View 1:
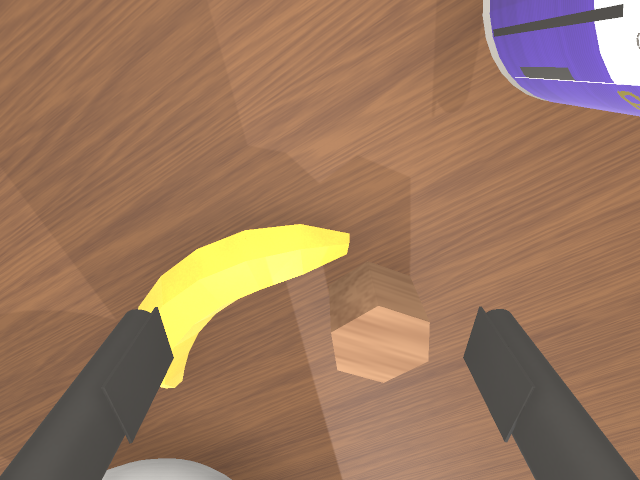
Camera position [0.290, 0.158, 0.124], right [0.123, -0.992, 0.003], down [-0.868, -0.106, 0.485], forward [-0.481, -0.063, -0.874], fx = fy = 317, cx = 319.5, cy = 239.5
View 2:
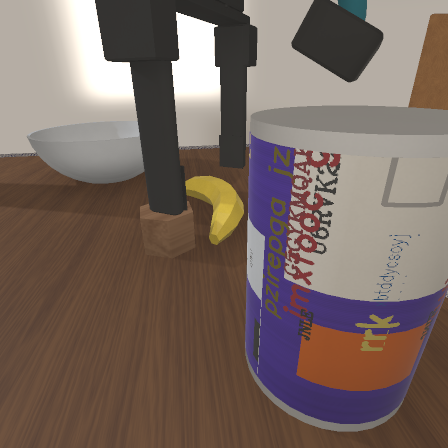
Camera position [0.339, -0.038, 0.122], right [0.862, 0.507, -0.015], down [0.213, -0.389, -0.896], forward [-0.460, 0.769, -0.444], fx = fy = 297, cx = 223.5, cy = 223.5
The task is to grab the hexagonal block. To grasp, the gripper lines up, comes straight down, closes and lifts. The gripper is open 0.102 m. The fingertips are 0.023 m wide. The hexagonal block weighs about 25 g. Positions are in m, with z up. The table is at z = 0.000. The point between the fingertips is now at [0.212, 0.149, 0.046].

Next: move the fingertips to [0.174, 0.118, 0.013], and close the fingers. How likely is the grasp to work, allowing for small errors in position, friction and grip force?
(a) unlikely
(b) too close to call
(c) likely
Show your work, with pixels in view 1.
Open fingertips: [266, 344] and [474, 343]
Their height above the table: 0.013 m
Way in: clear.
The fingers overlap it by 0.018 m from their tips.
Width at the pads: 0.038 m
Once gripped, the pads press on it head-on.
Weight: about 25 g
Center of mass: [375, 320], 0.014 m horizontally from the middle of where it's gripped
The pads can hold that.
Answer: c

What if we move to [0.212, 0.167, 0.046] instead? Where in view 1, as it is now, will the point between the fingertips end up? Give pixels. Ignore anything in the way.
[262, 328]

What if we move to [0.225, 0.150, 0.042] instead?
[318, 294]
